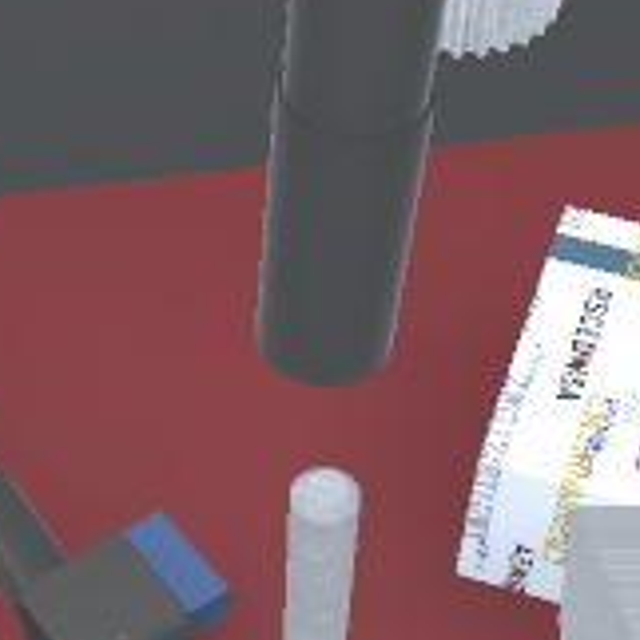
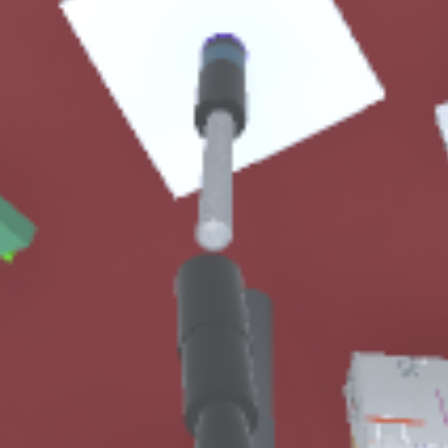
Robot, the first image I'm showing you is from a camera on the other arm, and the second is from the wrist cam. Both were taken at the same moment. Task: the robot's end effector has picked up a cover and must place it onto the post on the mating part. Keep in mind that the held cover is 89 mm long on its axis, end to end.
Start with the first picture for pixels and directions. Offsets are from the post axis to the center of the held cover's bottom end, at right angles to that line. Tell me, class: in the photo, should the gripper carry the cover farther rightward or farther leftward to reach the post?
It should carry it farther rightward.
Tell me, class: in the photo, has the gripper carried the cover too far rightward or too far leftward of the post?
It has carried it too far leftward.
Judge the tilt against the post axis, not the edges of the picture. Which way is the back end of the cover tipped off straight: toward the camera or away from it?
The back end is tipped away from the camera.
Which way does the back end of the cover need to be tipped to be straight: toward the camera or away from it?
The back end needs to be tipped toward the camera.
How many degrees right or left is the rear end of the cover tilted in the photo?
3° right.
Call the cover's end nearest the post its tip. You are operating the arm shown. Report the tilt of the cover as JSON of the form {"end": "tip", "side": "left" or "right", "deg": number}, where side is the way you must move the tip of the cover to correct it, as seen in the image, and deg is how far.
{"end": "tip", "side": "right", "deg": 3}
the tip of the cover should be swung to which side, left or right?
right
